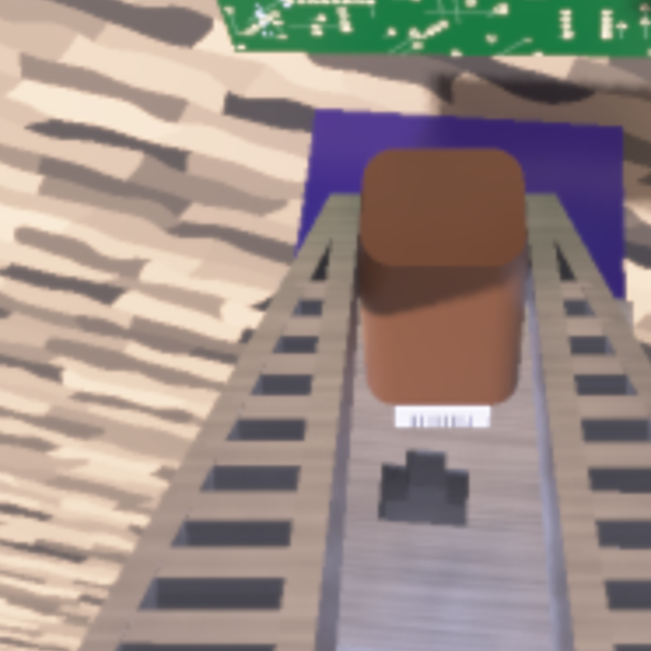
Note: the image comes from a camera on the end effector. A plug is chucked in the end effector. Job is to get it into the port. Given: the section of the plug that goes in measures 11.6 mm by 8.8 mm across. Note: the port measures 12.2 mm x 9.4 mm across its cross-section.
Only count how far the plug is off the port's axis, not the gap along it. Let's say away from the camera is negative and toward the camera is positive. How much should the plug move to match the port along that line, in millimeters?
+2.7 mm
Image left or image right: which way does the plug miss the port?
Image right
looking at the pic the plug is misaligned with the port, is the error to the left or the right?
to the right
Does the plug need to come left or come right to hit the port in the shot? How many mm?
Left, 2.7 mm
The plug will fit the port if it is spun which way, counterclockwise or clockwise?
clockwise
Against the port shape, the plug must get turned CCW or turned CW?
CW
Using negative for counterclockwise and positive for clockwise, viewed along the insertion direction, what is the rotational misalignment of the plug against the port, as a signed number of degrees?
-4°
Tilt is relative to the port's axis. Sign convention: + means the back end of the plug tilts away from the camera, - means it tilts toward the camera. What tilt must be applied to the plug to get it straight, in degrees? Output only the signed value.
-3
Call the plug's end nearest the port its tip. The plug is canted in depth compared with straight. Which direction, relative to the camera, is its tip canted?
Toward the camera
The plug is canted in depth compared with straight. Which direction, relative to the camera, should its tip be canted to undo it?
Away from the camera
